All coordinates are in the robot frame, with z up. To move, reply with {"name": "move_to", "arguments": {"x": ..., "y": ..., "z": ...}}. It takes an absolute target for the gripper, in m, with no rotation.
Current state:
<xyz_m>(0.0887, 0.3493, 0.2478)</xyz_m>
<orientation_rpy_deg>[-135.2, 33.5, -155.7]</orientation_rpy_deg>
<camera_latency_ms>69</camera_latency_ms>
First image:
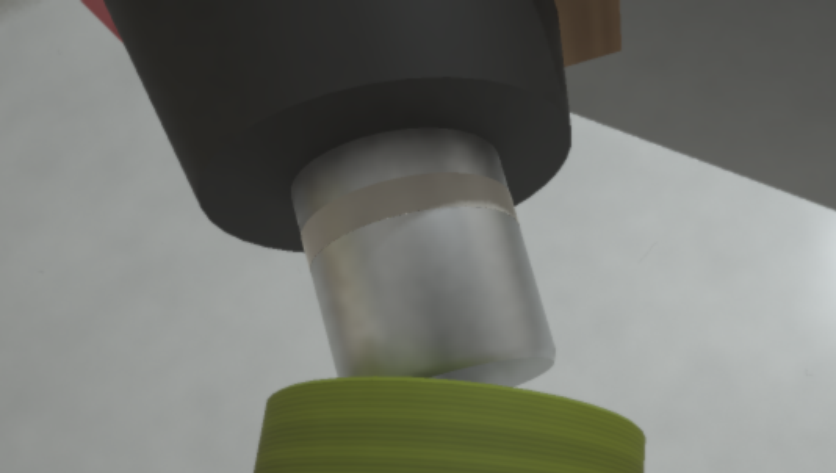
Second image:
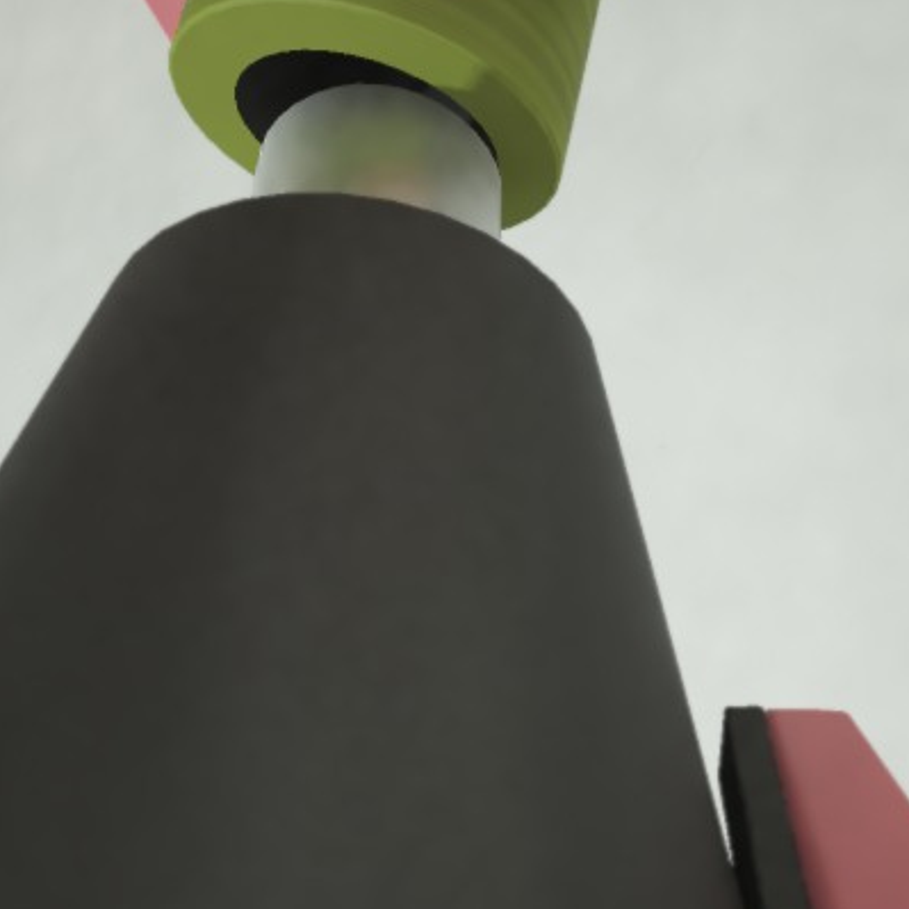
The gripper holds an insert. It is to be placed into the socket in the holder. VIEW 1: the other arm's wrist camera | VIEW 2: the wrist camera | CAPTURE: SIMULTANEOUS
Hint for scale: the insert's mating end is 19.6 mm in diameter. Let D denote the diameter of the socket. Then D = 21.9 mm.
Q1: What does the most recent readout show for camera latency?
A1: 69 ms
